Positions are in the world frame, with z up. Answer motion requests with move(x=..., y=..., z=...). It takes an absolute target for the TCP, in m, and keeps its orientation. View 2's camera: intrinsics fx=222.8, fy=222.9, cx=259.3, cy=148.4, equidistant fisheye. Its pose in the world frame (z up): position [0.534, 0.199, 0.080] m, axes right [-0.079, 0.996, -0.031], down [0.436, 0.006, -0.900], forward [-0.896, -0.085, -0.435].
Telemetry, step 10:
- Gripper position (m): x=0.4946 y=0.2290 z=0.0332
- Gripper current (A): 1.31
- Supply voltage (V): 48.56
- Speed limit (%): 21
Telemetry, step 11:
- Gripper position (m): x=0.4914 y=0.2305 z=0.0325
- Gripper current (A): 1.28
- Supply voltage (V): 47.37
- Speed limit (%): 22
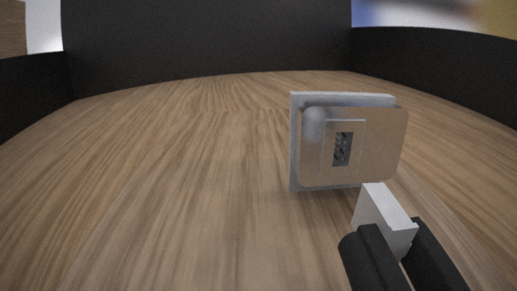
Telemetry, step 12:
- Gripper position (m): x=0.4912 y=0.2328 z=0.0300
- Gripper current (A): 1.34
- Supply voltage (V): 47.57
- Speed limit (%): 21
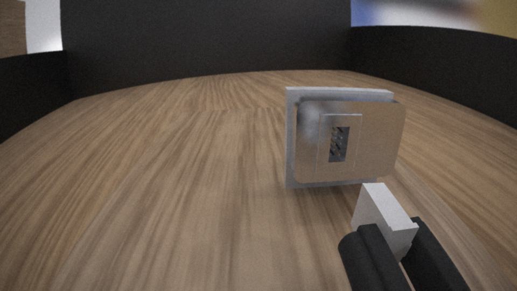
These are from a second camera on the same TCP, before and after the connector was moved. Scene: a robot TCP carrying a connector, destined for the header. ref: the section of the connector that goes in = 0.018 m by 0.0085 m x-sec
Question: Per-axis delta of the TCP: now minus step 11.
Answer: x=-0.0002 y=0.0023 z=-0.0025
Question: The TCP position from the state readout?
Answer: x=0.4912 y=0.2328 z=0.0300
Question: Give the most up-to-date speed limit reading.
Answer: 21%
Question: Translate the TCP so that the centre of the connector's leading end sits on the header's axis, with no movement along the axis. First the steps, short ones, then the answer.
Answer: Now at x=0.4912 y=0.2328 z=0.0300
Move by x=0.0000 y=0.0000 z=0.0069
x: 0.4912 + 0.0000 = 0.4912
y: 0.2328 + 0.0000 = 0.2328
z: 0.0300 + 0.0069 = 0.0369
Final answer: move(x=0.4912, y=0.2328, z=0.0369)
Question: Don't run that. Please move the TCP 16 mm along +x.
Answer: move(x=0.5072, y=0.2328, z=0.0300)
